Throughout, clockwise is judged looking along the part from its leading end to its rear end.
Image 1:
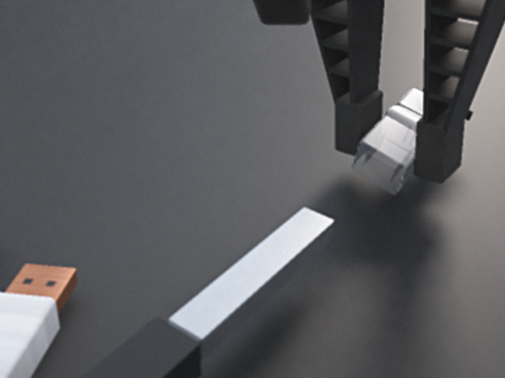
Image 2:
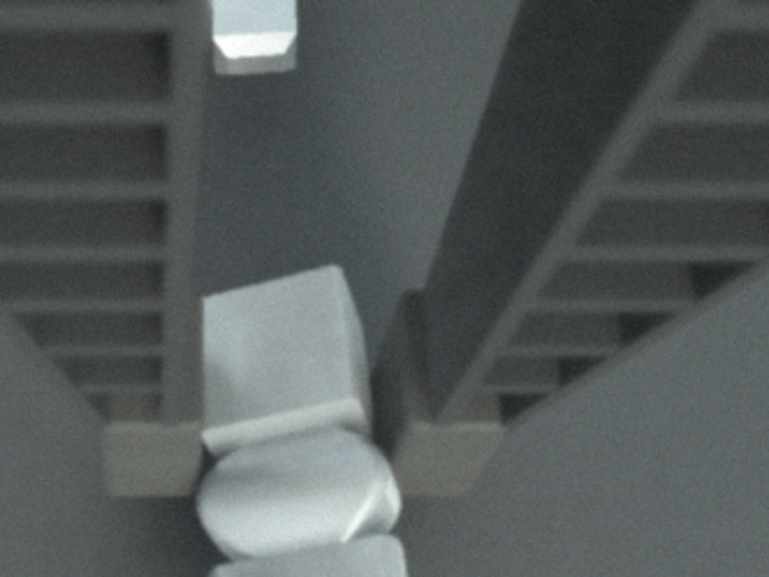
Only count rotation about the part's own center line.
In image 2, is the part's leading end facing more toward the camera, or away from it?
away

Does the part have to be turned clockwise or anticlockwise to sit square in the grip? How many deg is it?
anticlockwise, 19.2°

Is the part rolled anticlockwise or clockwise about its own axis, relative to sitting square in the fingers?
clockwise
